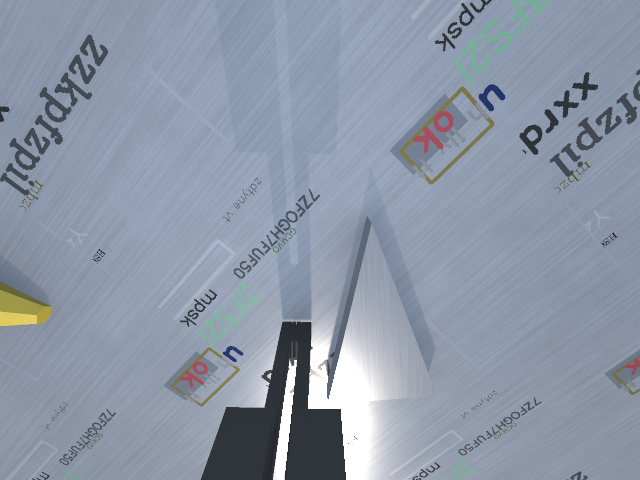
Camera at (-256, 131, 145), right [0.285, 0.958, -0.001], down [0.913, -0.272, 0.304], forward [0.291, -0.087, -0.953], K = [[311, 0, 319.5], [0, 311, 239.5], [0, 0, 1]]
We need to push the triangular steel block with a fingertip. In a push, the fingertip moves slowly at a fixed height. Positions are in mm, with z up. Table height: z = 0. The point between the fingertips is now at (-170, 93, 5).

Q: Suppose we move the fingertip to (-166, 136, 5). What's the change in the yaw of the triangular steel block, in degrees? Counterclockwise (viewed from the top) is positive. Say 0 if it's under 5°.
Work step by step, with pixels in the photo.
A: The push goes from (296, 329) to (380, 314).
In the photo, it goes mostly right.
The center of mass is at (376, 339).
The push's line passes above the center of mass.
Pushing right, above the center of mass, turns it clockwise.
Answer: -28

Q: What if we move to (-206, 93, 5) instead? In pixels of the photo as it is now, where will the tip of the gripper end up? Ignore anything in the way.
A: (274, 267)

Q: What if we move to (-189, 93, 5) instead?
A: (285, 298)
